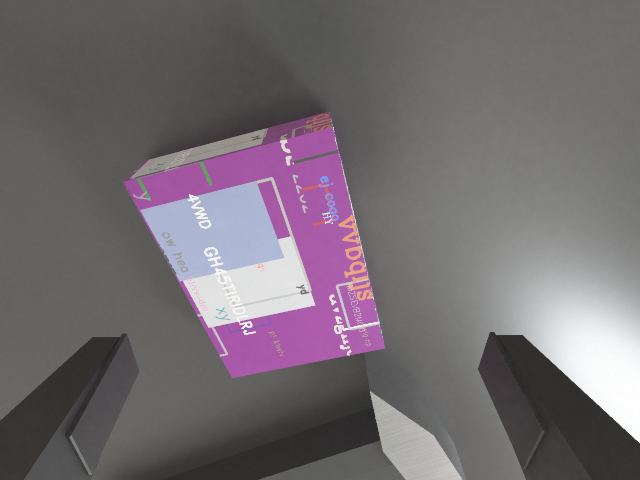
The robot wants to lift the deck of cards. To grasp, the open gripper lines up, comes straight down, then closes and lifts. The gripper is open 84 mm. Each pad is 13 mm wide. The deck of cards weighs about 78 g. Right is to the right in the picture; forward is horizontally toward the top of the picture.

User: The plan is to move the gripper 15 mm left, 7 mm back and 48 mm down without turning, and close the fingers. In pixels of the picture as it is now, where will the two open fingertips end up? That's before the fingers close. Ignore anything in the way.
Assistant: [148, 261] and [386, 261]

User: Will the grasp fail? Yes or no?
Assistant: No
